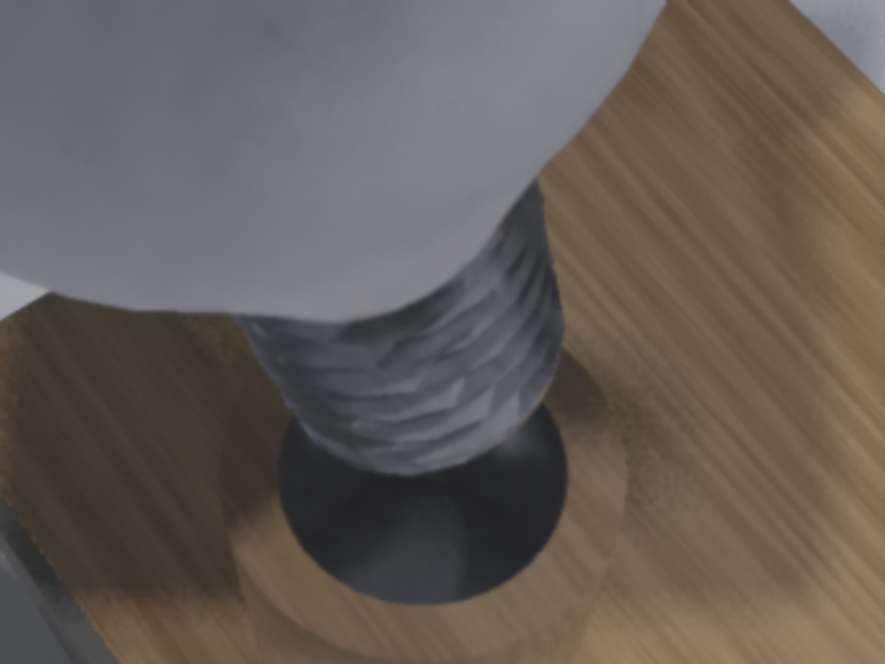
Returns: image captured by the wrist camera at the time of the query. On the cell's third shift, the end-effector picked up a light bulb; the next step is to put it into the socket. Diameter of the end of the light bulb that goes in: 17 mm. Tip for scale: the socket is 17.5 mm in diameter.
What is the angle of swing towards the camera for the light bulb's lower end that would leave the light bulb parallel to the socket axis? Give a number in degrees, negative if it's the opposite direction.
+3

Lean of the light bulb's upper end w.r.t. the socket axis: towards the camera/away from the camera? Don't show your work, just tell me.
towards

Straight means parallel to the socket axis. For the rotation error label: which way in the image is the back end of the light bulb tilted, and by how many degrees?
Left, 13°

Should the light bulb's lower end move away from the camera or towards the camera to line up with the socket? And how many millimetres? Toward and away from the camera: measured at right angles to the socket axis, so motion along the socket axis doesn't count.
towards, 5.4 mm

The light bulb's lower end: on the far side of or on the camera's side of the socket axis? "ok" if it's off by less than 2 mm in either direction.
far side
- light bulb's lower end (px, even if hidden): [422, 347]
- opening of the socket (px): [422, 471]
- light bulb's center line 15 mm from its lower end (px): [356, 181]
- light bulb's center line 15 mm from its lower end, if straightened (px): [426, 163]
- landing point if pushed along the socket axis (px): [421, 392]
